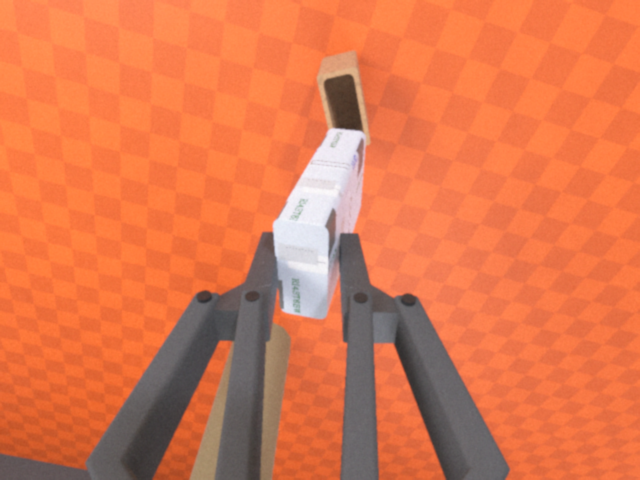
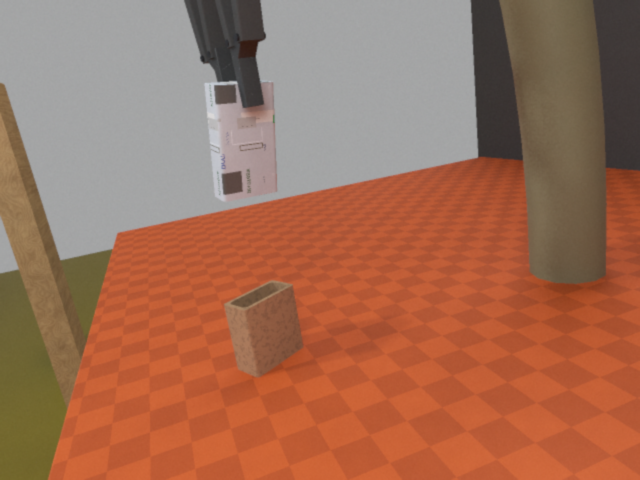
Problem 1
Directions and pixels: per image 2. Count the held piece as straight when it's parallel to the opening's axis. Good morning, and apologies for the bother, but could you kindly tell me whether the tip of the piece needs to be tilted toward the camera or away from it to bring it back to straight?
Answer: Toward

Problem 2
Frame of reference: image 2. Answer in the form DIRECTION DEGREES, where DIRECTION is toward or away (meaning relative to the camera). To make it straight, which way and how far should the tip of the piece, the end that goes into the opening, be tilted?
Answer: toward 8

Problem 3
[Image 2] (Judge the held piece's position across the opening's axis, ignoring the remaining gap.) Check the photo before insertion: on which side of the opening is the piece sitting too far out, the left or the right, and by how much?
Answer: The right, 5.4 mm

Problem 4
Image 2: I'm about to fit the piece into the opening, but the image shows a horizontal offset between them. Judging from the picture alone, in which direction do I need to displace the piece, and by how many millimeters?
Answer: Left, 5.4 mm.

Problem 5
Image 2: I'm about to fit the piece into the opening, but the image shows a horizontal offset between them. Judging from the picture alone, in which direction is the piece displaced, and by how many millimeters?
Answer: Right, 5.4 mm.

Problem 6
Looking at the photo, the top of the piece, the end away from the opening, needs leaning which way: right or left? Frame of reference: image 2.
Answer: left

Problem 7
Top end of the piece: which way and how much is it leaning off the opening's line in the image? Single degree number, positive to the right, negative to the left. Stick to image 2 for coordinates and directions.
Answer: 7°

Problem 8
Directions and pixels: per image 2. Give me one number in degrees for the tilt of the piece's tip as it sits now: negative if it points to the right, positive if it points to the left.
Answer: +7°

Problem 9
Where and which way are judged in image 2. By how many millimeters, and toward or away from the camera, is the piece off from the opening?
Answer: 3.9 mm away from the camera.

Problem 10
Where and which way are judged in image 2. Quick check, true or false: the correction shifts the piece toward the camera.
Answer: True

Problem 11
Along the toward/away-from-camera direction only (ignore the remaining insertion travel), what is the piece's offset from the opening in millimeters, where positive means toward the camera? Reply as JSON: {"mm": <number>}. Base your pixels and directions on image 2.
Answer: {"mm": -3.9}
